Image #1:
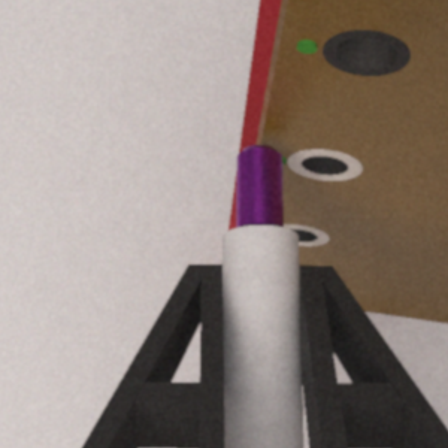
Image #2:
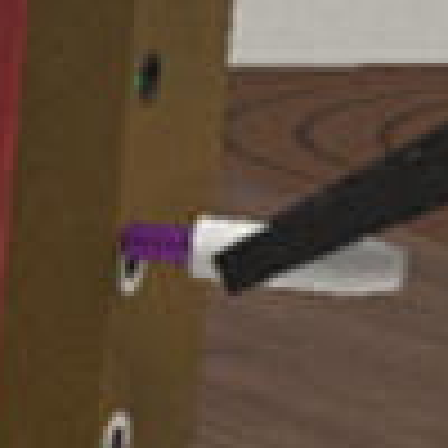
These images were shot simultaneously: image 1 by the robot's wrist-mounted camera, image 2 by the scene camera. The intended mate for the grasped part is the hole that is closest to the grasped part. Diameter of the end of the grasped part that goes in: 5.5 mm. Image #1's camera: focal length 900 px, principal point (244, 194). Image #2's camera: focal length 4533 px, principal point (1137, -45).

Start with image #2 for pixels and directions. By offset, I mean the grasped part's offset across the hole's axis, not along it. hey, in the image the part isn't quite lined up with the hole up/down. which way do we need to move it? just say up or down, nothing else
down
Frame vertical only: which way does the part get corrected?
Toward the bottom
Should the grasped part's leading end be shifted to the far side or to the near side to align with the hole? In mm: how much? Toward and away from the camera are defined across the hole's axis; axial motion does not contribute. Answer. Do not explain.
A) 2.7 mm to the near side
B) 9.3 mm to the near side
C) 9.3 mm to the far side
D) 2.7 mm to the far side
C
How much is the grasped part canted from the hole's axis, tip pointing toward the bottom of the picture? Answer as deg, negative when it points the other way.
2
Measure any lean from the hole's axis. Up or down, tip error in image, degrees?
Down 2°
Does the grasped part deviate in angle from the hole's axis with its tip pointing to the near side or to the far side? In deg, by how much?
Near side, 7 degrees
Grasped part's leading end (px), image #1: (259, 151)
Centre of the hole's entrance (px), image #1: (324, 165)
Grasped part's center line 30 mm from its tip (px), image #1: (261, 404)
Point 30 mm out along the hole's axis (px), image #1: (298, 405)
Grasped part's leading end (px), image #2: (124, 239)
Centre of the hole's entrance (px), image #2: (132, 261)
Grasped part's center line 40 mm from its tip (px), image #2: (392, 268)
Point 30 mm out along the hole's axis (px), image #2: (324, 289)
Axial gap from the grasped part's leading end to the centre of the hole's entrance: 1.5 mm
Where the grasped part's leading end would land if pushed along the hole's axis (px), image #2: (114, 238)
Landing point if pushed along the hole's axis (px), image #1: (261, 139)
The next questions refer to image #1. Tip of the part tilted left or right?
Left
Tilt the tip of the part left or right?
Right
